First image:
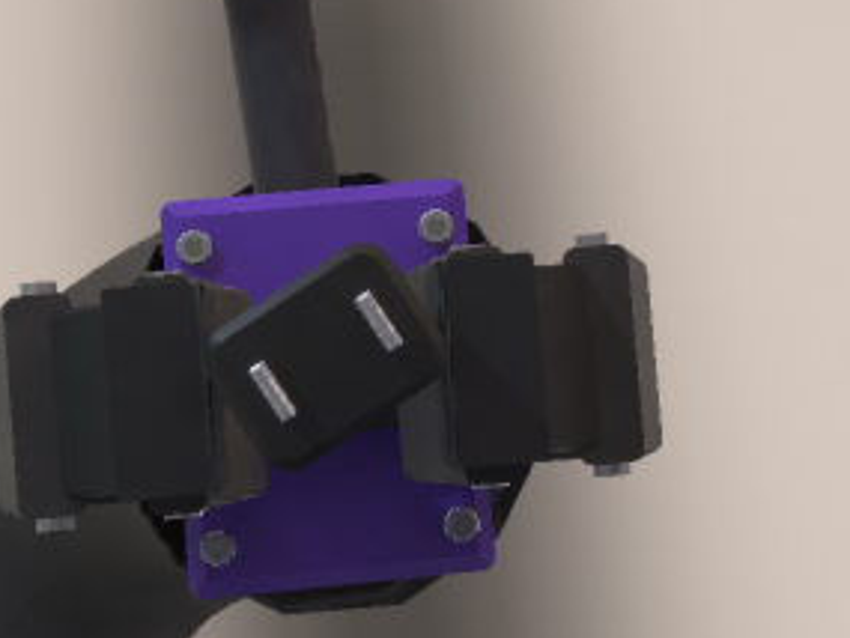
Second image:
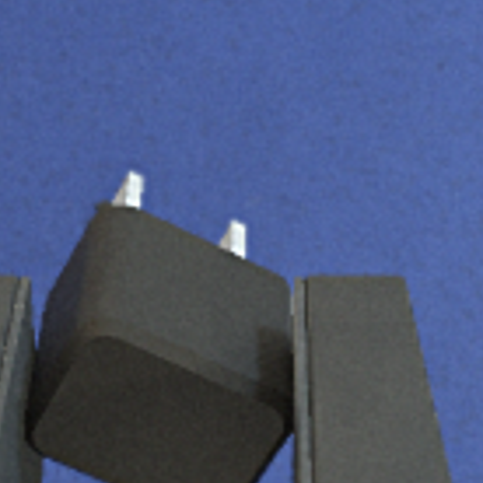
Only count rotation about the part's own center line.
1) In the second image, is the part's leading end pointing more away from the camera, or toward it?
Away

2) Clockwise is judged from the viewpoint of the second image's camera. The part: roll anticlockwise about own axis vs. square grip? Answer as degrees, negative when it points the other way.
-29

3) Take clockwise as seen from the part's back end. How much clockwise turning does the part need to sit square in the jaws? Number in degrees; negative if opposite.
-29
